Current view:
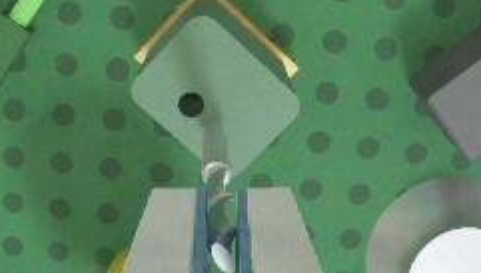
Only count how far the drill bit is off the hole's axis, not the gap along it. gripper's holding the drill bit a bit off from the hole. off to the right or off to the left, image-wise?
to the right
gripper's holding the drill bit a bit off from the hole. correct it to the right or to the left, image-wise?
to the left
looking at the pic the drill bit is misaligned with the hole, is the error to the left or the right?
to the right
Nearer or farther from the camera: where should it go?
nearer
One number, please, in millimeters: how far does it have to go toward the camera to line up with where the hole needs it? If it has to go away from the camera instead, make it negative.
+5.4 mm
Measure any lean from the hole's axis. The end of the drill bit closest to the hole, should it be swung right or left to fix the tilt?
It should be swung right.
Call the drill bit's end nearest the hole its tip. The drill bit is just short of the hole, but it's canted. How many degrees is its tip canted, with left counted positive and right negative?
+1.8°
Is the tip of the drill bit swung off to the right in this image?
No.
